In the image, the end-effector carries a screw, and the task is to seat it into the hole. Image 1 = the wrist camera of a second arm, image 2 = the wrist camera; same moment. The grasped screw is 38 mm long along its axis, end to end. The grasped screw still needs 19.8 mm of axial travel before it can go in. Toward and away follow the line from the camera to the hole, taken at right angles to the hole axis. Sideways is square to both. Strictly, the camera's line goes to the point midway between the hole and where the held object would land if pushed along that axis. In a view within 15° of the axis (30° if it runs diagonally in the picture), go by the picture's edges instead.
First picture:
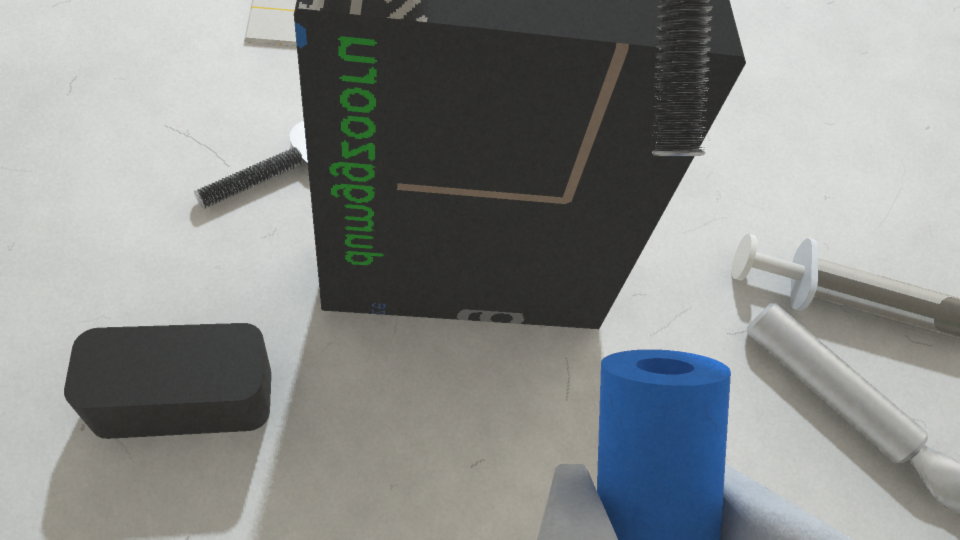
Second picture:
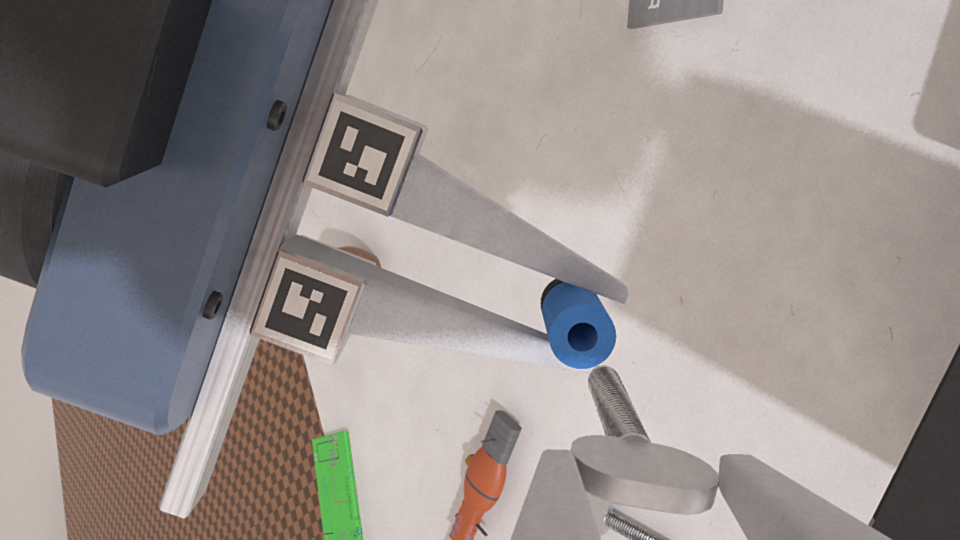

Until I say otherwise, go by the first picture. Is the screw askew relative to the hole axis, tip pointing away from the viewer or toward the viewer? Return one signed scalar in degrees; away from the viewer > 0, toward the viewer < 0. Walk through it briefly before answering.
Tip at (678, 155)
10 mm back along its center line: (682, 43)
If it were straight, that would be at (683, 43)
The difference has a component of 0.2 px toward the viewer
At about 1.44 px/mm, that's 0.2 / 1.44 = 0.1 mm
Its tail end leans asin(0.1 / 10) = 1° that way, so its tip points away from the viewer
=> +1
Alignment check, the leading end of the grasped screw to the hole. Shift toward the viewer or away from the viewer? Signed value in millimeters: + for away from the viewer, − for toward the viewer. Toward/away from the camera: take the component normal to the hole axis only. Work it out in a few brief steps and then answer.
The first picture: tip at (678, 155), hole at (664, 366)
The second picture: tip at (603, 380), hole at (582, 337)
Let g be the gap along the axis, d the offset away from the first picture's camera, and s the offset to the right in the first picture
s ≈ 0.3 mm
In the first picture it looks 19.4 mm out along the axis: 0.96 g + 0.27 d = 19.4
In the second picture it looks 7.2 mm out along the axis: 0.3 g + 0.82 d + 0.49 s = 7.2
Solving: g = 19.8 mm, d = 1.3 mm
=> -1.3
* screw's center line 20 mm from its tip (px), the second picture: (624, 431)
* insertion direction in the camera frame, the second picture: [0.02, -0.20, 0.98]
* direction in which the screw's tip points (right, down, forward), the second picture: [0.03, -0.18, 0.98]
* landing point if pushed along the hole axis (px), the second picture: (587, 342)
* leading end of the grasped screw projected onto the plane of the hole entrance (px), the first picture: (668, 362)
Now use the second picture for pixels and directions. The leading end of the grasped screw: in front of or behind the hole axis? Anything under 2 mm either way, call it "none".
none
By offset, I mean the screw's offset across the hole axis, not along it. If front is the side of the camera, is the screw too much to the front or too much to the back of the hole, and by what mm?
Too much to the back, 1.3 mm.
